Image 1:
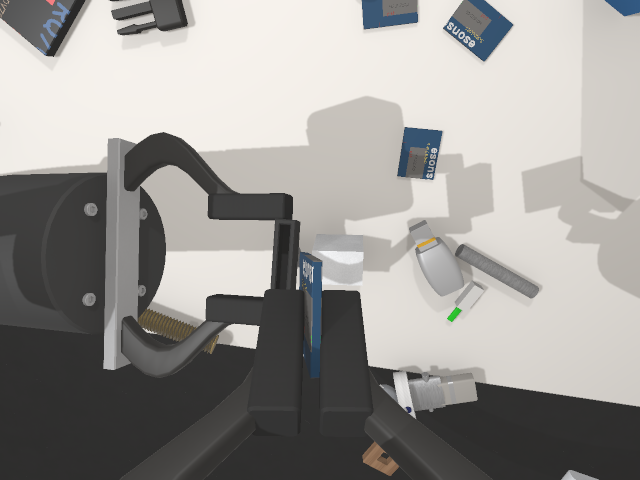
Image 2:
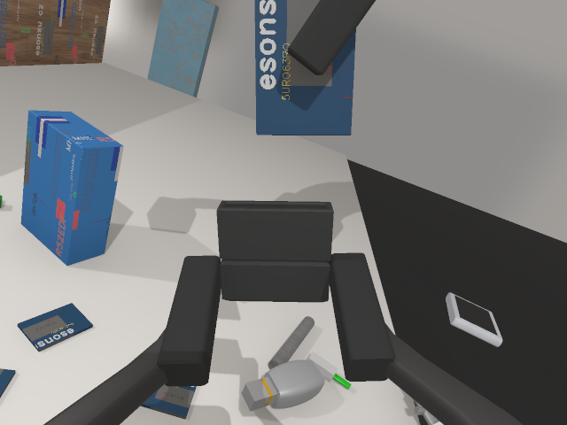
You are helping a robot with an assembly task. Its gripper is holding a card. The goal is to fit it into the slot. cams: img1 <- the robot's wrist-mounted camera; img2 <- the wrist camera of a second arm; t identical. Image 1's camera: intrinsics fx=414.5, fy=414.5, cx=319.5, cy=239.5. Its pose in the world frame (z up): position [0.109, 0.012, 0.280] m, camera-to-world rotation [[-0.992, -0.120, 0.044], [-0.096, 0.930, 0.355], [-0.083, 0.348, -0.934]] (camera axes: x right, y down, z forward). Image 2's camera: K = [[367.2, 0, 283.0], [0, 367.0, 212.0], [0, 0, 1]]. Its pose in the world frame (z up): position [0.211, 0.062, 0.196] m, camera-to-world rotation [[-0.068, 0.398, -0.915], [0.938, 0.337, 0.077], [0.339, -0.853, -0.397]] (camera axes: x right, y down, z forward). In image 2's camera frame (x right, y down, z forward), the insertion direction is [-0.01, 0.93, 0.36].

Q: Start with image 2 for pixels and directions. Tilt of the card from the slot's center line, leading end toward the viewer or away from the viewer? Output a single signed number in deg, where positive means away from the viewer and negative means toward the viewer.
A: -8

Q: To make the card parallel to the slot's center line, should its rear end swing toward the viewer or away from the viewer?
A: Toward

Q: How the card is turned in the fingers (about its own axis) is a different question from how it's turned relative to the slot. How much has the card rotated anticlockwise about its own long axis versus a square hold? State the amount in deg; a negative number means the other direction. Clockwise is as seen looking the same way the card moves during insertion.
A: 0

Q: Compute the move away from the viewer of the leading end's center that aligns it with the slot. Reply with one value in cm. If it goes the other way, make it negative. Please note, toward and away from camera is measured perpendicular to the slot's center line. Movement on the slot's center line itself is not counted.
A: -0.77

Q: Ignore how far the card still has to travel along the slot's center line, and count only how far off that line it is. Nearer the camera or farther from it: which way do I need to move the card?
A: Nearer the camera.

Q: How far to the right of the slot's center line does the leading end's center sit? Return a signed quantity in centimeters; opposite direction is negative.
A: 0.68

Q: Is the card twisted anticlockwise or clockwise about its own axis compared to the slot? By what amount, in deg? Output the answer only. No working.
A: 3 degrees anticlockwise

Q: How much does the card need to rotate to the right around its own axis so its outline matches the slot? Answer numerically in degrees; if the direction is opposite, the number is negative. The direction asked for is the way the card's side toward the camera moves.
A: -3
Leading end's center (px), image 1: (302, 295)
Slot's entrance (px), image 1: (282, 264)
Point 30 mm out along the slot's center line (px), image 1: (270, 273)
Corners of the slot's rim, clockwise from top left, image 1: (279, 224), (290, 224), (285, 303), (274, 303)
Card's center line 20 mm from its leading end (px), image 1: (310, 308)
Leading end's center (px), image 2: (303, 135)
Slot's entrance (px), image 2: (275, 204)
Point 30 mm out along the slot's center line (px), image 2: (275, 78)
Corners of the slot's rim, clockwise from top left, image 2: (226, 202), (325, 203), (326, 207), (224, 206)
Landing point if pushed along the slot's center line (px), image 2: (301, 195)
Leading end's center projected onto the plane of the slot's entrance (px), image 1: (305, 287)
